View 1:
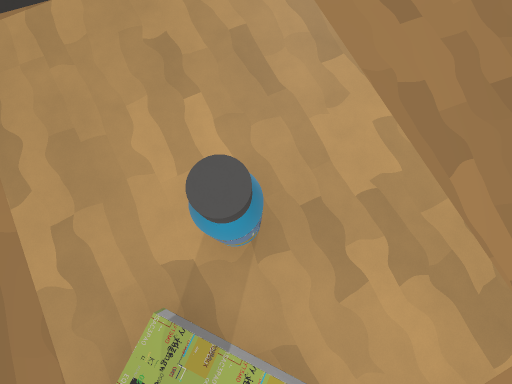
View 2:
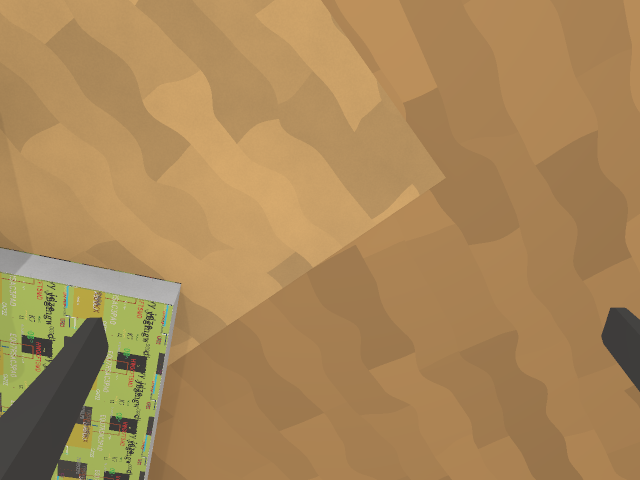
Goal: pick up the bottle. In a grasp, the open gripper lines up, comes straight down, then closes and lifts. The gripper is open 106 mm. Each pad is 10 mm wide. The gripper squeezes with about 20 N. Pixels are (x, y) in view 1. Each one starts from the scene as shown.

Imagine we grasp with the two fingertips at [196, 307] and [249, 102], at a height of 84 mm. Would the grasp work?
Yes.

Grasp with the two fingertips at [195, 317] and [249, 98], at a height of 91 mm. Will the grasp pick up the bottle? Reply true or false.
true

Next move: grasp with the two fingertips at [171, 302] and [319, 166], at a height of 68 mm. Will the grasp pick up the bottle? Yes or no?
No

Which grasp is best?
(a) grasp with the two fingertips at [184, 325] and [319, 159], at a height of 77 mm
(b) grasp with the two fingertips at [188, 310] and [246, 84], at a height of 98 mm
(b)

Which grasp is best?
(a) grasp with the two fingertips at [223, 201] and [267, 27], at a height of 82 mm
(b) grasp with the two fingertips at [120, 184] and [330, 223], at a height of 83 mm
(b)

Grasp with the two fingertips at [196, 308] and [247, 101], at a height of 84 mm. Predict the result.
It's held firmly, and lifts cleanly.

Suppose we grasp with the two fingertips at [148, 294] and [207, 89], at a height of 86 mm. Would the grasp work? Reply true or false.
false

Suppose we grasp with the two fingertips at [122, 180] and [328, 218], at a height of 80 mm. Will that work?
Yes.
